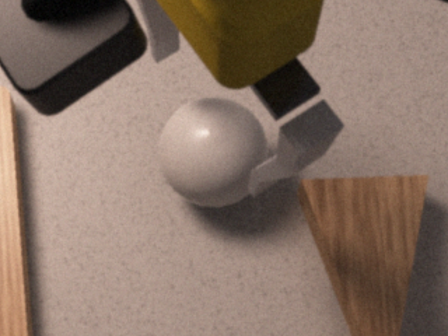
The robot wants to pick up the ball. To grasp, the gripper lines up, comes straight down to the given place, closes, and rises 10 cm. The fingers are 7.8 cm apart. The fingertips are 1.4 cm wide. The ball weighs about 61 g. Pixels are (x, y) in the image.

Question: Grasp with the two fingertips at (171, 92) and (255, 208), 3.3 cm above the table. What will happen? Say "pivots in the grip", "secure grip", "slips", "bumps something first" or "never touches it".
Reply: secure grip
